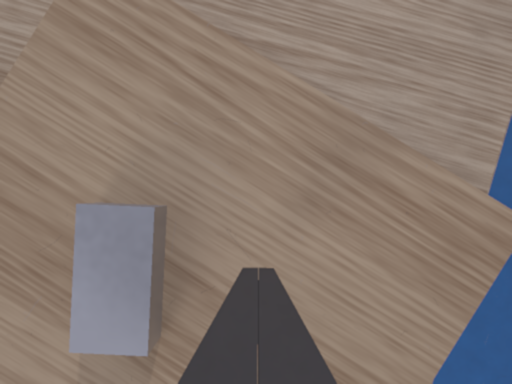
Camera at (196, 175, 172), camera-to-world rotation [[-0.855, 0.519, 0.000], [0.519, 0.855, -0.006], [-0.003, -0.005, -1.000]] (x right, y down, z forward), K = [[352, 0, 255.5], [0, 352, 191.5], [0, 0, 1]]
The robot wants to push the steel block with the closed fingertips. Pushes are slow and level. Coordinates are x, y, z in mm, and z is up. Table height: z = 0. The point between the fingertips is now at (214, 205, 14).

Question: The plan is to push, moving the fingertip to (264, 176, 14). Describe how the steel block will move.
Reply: It slides along with almost no turn.
